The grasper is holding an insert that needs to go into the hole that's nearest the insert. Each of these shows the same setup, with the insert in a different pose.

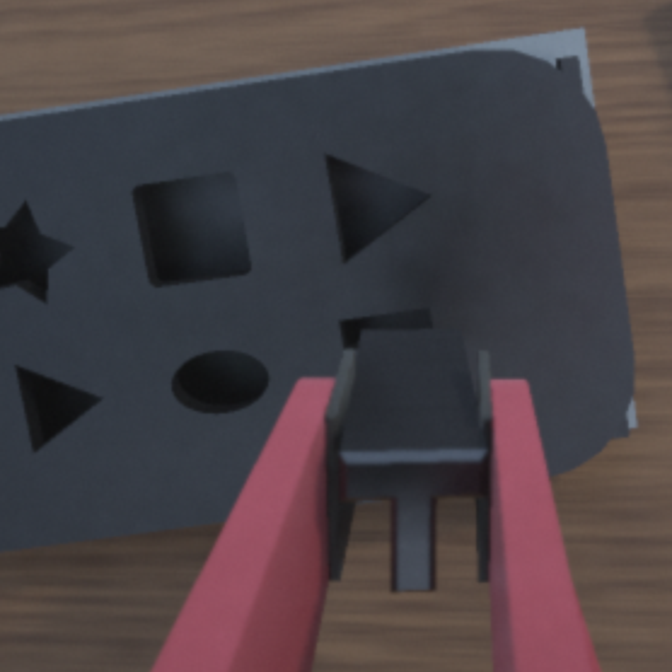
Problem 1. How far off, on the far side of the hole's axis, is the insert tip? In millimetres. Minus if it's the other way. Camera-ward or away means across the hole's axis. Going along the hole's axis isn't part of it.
-1.9
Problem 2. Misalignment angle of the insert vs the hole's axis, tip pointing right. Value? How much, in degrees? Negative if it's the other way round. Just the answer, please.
-4
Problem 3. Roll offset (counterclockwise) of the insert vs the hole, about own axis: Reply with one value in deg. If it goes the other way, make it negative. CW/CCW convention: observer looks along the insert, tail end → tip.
-9
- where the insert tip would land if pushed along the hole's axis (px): [415, 352]

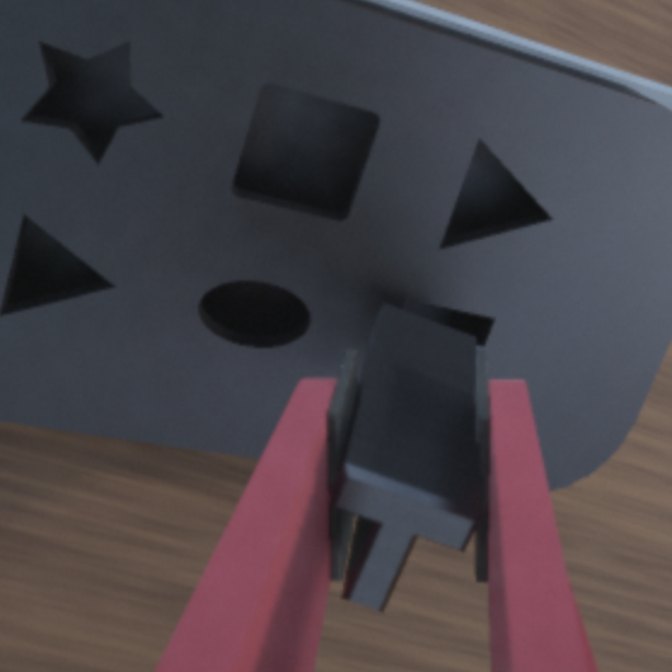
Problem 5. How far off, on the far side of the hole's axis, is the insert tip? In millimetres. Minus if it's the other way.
-2.4
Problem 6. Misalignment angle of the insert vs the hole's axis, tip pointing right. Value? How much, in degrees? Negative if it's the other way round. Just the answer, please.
11
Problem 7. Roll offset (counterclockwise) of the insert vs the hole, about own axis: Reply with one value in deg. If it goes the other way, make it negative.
-3
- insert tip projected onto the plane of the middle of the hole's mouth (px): [408, 345]

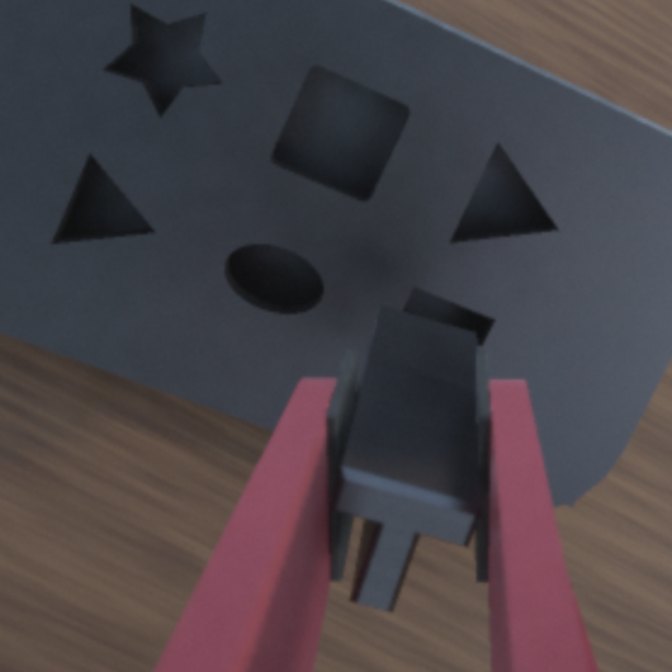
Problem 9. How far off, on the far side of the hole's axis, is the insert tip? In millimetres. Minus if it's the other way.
-3.1
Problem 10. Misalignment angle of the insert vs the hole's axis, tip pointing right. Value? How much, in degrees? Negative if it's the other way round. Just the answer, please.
7
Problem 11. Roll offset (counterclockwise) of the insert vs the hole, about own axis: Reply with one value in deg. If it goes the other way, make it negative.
8
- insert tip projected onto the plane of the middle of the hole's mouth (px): [410, 329]
